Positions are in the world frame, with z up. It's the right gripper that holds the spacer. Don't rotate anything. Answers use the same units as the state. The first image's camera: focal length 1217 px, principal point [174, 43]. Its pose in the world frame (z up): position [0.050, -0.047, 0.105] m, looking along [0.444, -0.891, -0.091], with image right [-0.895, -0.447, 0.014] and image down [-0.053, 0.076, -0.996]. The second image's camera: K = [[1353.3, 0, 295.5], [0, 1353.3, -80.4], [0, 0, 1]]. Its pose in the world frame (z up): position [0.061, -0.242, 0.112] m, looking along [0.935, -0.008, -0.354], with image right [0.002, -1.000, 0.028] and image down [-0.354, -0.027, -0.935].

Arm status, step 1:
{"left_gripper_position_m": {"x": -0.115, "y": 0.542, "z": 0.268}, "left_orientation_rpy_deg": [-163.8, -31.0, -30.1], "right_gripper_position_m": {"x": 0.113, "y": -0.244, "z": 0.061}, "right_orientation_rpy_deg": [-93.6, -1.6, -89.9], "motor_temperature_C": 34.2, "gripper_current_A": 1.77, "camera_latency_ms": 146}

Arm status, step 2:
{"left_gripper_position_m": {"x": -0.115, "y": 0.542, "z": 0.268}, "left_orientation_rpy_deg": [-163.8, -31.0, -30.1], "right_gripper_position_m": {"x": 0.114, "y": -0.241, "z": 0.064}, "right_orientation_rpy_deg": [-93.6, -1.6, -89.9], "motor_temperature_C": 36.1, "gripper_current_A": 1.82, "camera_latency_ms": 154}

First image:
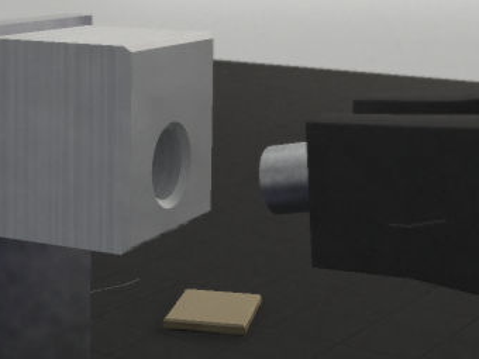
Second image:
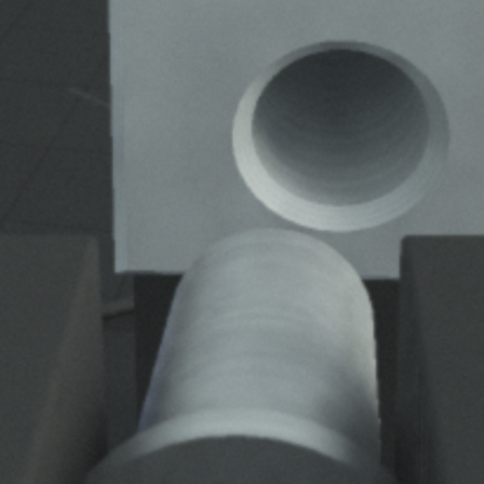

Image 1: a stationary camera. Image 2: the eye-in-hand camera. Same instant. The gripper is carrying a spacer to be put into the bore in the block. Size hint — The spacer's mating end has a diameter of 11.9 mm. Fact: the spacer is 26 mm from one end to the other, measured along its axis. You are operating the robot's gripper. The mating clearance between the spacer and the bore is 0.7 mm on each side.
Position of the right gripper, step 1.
{"x": 0.113, "y": -0.244, "z": 0.061}
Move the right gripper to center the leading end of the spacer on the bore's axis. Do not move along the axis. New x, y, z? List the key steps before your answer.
Now at {"x": 0.114, "y": -0.241, "z": 0.064}
Move by {"x": 0.000, "y": -0.005, "z": 0.000}
x: 0.114 + 0.000 = 0.114
y: -0.241 - 0.005 = -0.246
z: 0.064 + 0.000 = 0.064
Answer: {"x": 0.114, "y": -0.246, "z": 0.064}
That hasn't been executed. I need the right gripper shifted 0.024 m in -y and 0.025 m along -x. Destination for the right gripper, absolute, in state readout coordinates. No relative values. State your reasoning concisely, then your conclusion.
Now at {"x": 0.114, "y": -0.241, "z": 0.064}
Move by {"x": -0.025, "y": -0.024, "z": 0.000}
x: 0.114 - 0.025 = 0.089
y: -0.241 - 0.024 = -0.265
z: 0.064 + 0.000 = 0.064
Answer: {"x": 0.089, "y": -0.265, "z": 0.064}
